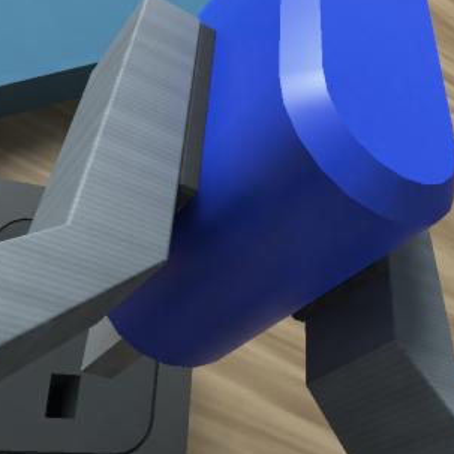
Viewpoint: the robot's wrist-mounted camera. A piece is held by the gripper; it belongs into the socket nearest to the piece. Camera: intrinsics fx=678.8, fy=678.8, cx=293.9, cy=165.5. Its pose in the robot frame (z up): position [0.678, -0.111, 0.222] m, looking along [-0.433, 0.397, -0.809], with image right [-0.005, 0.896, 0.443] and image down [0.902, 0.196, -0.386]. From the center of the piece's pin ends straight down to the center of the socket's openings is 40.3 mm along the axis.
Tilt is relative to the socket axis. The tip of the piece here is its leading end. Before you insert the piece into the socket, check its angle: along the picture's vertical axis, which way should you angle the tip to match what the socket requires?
Up

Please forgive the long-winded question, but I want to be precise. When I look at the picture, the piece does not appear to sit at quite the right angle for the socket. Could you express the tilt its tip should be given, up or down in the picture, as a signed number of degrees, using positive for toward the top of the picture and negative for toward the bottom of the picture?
+11°
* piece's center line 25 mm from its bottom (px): (209, 184)

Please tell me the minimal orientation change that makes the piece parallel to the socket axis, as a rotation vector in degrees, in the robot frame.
[11, 11, 0]

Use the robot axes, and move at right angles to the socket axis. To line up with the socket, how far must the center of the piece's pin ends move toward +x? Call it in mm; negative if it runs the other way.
0.2

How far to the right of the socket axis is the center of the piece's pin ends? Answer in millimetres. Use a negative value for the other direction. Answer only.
-1.5

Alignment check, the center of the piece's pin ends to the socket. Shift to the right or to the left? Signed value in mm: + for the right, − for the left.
1.5
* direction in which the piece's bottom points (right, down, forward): [-0.59, 0.51, 0.62]

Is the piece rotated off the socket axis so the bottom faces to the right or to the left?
left

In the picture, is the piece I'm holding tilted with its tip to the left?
Yes
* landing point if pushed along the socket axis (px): (63, 331)
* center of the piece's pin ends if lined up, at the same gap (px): (125, 278)

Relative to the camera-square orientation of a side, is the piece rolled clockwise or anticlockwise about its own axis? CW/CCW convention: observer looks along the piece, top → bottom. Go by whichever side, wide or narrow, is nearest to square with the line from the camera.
anticlockwise
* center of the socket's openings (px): (72, 333)

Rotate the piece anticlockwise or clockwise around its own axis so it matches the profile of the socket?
anticlockwise

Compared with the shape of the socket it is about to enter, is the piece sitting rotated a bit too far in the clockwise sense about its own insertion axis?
Yes

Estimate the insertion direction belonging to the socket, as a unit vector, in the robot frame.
[0.00, 0.00, -1.00]

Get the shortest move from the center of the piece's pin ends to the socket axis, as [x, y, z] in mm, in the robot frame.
[0.2, 1.5, 0.0]
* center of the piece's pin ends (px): (114, 275)
